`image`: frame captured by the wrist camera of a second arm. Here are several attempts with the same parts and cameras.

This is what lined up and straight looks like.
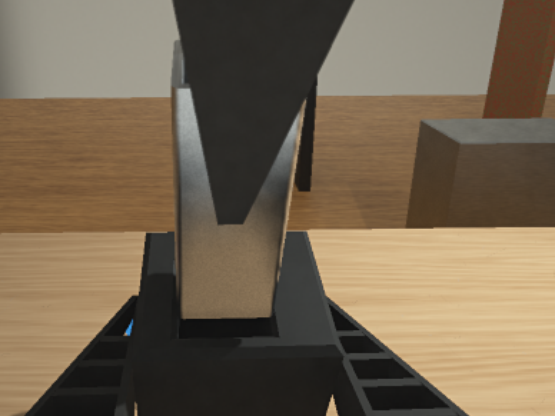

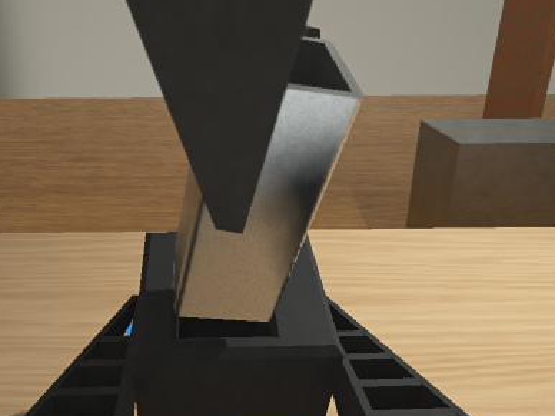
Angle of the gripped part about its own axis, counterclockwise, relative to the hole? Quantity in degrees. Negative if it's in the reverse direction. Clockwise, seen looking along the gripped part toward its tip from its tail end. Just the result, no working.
1

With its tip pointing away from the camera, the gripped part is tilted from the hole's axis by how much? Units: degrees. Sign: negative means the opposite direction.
2

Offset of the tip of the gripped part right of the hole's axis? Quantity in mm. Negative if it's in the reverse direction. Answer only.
-0.5
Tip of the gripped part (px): (221, 278)
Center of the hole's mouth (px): (222, 295)
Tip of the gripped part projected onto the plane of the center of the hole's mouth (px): (219, 303)

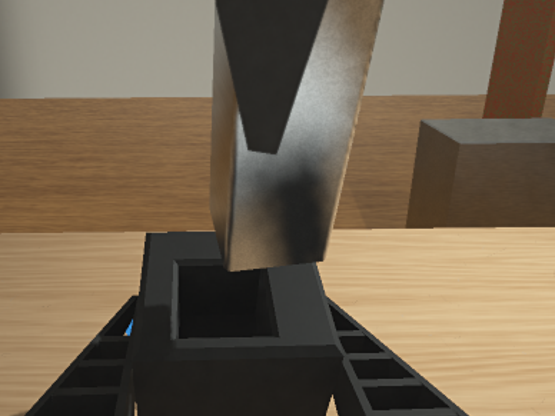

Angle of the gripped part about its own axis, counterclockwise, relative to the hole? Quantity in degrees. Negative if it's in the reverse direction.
7

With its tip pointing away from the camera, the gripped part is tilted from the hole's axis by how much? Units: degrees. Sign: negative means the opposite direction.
0

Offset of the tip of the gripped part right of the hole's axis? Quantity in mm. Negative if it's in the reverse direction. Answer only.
7.7
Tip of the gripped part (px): (264, 230)
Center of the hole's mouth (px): (222, 295)
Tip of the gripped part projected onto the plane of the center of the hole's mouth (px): (256, 295)

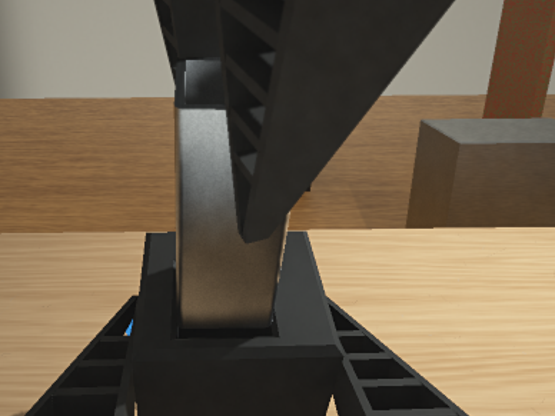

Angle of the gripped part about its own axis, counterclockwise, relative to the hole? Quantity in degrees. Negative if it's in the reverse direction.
0

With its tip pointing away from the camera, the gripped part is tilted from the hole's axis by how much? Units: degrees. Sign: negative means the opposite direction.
0

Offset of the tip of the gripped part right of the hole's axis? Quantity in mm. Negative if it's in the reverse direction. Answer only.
0.0
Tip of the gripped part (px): (222, 290)
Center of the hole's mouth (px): (222, 295)
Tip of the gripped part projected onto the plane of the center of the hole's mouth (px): (222, 295)

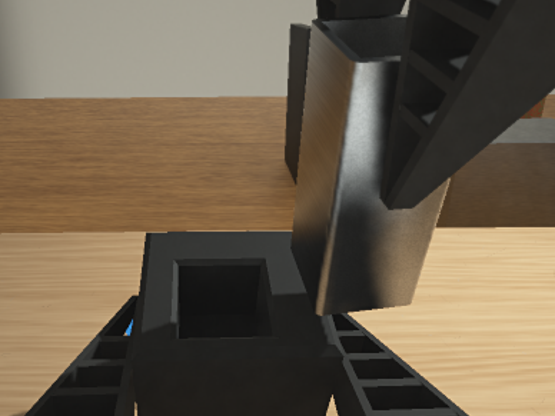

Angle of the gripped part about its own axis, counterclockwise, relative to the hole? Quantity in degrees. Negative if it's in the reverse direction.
5

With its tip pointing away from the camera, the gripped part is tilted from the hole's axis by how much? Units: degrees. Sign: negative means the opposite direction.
0

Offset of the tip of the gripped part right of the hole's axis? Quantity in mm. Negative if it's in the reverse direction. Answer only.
25.8
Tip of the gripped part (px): (347, 272)
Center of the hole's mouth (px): (222, 295)
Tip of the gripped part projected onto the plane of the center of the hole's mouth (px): (338, 305)

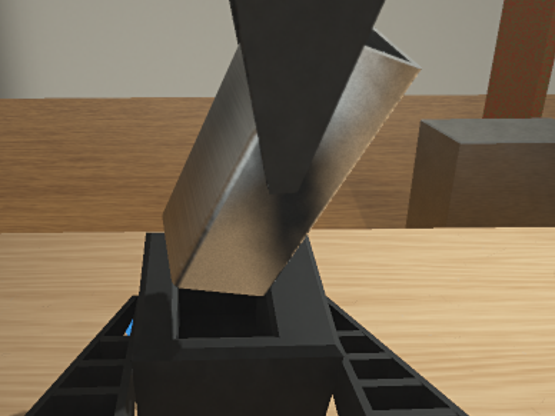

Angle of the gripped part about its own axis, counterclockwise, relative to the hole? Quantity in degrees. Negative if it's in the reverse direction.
9

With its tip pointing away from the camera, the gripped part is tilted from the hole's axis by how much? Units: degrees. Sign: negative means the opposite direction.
-2

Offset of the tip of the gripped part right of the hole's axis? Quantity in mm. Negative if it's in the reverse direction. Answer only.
-2.5
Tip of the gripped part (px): (212, 252)
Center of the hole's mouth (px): (222, 295)
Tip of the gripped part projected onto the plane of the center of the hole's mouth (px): (210, 301)

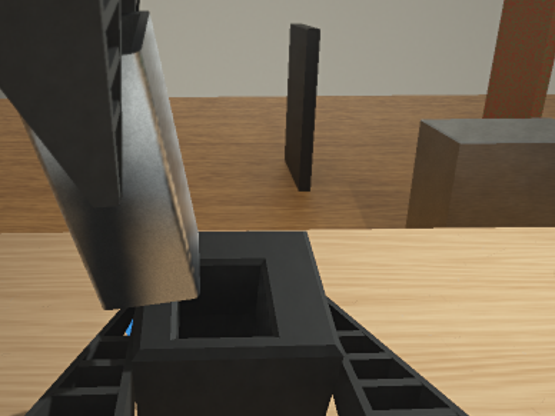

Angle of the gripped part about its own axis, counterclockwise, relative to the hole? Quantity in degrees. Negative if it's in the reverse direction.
0

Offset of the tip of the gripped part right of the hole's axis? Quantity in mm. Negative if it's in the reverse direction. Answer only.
-15.1
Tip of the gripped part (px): (153, 266)
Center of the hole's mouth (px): (222, 295)
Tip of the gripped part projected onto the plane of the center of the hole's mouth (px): (155, 294)

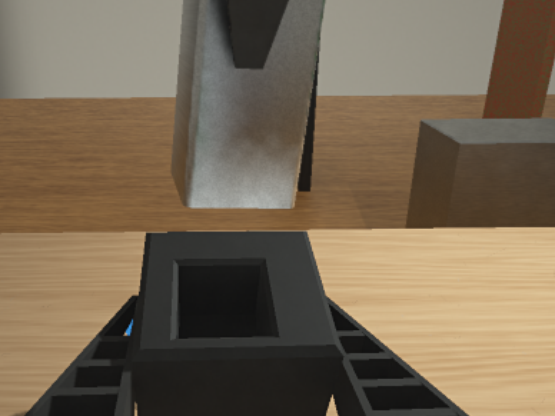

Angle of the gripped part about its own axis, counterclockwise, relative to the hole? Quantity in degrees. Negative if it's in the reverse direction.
8

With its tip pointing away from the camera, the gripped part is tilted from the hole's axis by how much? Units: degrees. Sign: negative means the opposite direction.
-18

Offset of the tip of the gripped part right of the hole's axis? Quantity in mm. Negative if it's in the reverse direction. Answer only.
0.0
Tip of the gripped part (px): (228, 187)
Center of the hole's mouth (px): (222, 295)
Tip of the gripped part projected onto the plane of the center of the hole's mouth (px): (222, 295)
